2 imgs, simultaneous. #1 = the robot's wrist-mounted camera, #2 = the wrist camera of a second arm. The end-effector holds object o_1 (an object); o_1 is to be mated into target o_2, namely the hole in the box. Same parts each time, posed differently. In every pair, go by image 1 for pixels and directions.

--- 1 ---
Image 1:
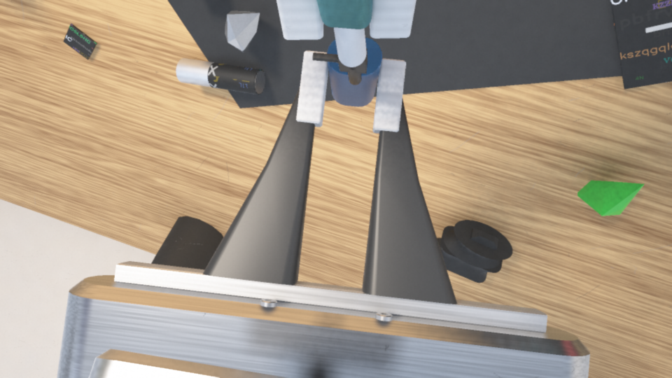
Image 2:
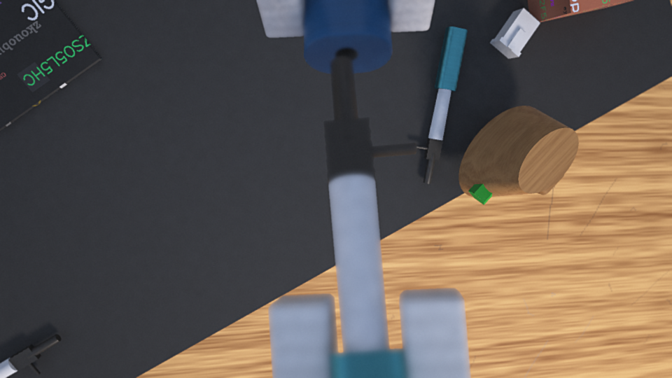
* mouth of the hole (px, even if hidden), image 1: (355, 56)
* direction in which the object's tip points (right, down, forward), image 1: [0.08, 0.05, 1.00]
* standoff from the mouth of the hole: 8.7 mm

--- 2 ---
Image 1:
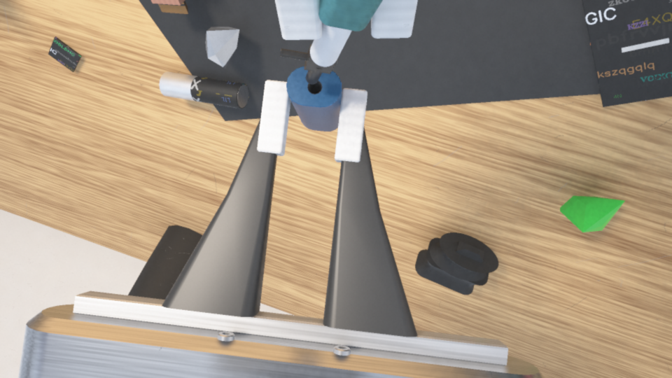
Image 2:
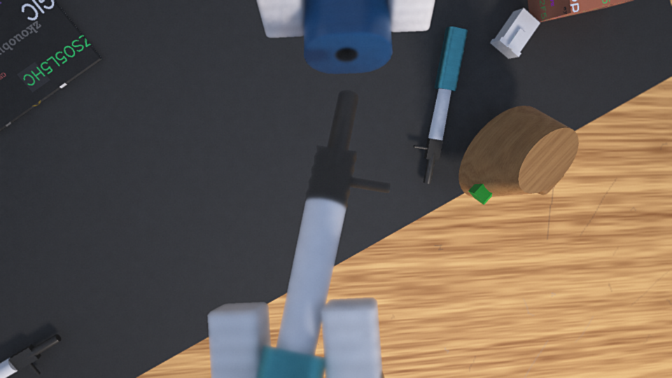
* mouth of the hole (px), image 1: (314, 87)
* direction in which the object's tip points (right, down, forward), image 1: [-0.18, 0.05, 0.98]
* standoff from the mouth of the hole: 8.9 mm

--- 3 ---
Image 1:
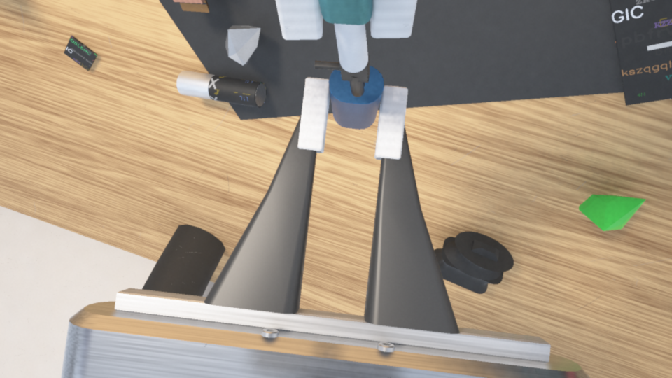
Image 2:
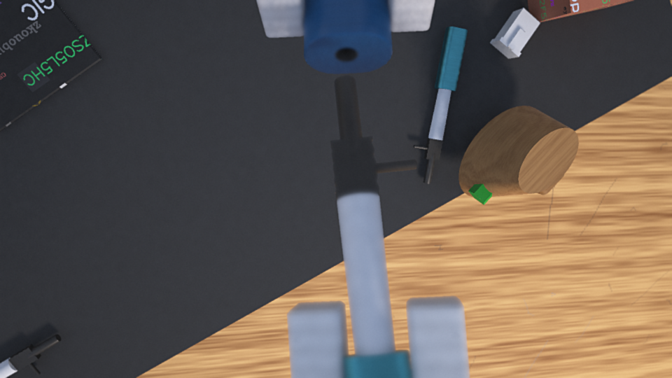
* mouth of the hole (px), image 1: (357, 84)
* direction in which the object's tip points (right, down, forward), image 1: [0.09, 0.15, 0.99]
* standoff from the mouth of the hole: 8.7 mm

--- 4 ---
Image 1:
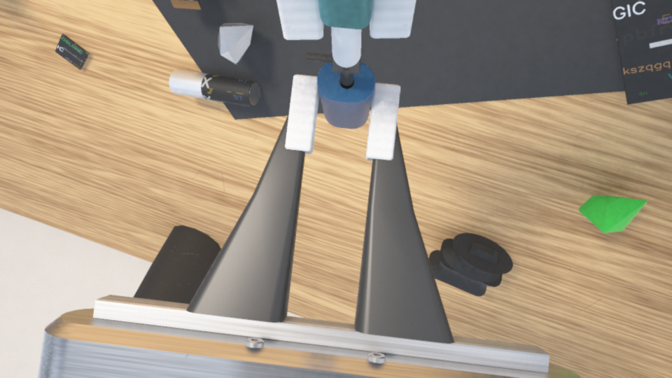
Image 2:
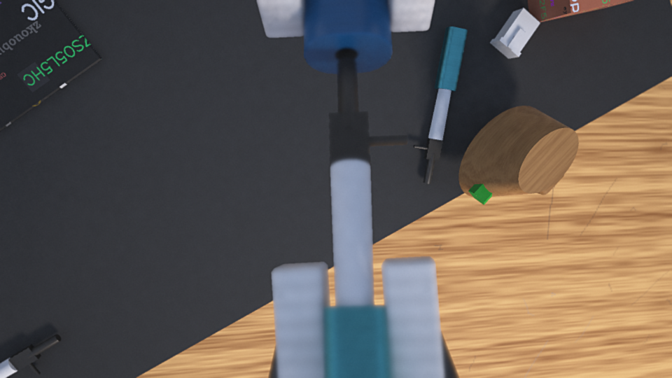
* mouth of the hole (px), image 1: (346, 81)
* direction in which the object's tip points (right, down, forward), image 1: [0.03, 0.06, 1.00]
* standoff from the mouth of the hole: 1.9 mm

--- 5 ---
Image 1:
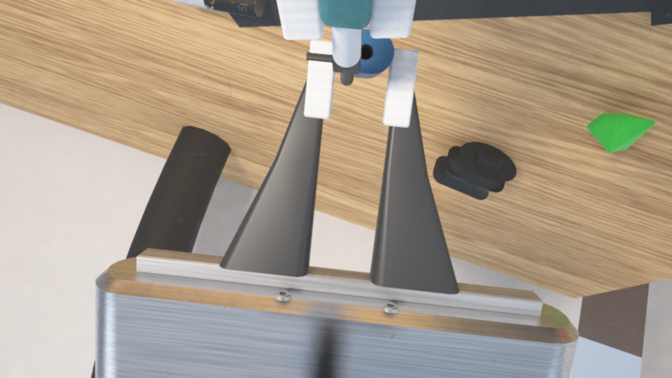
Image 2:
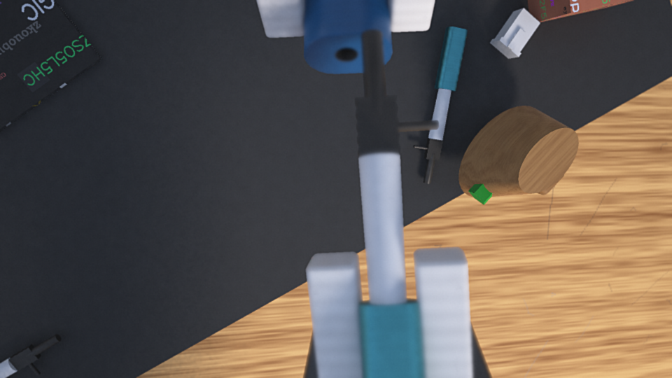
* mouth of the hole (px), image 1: (365, 51)
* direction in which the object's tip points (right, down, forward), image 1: [0.03, 0.06, 1.00]
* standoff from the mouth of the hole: 2.0 mm
